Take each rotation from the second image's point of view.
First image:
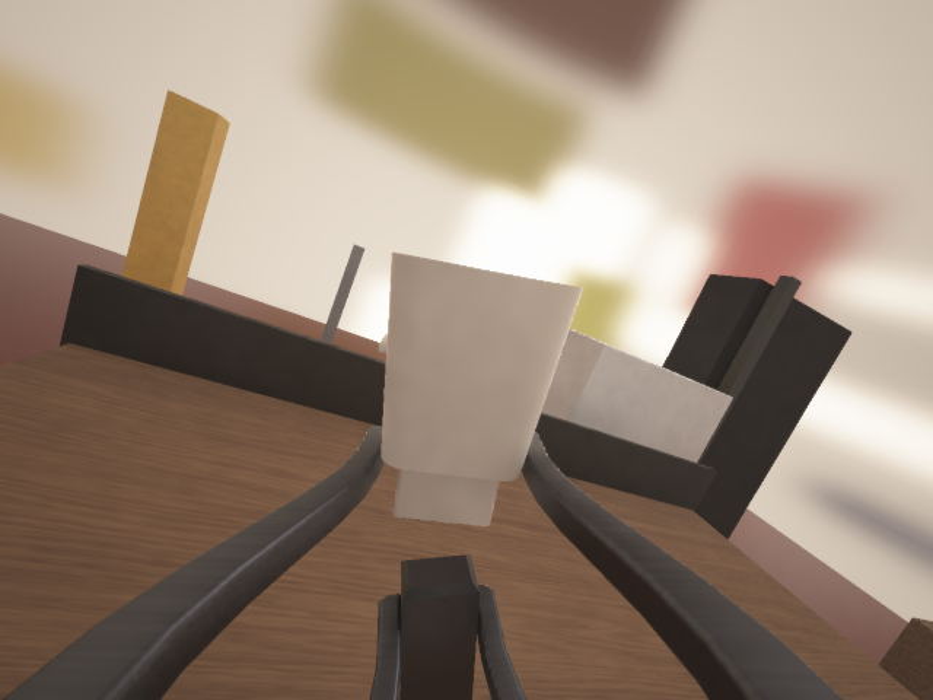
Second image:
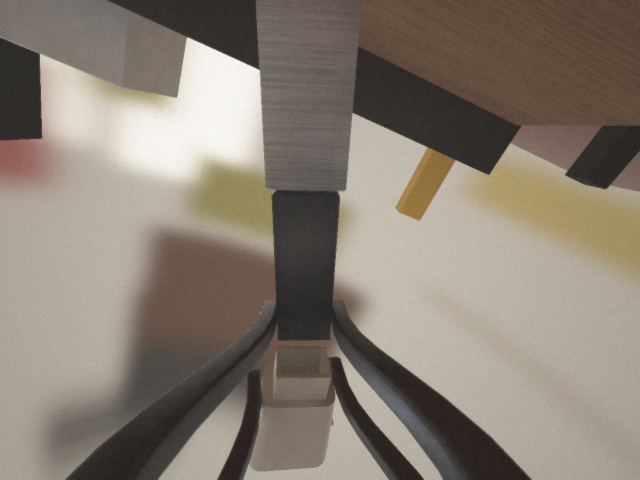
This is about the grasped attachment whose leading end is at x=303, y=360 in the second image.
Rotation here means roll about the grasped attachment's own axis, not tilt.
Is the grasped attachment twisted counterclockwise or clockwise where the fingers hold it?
clockwise

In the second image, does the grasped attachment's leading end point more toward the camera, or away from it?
toward
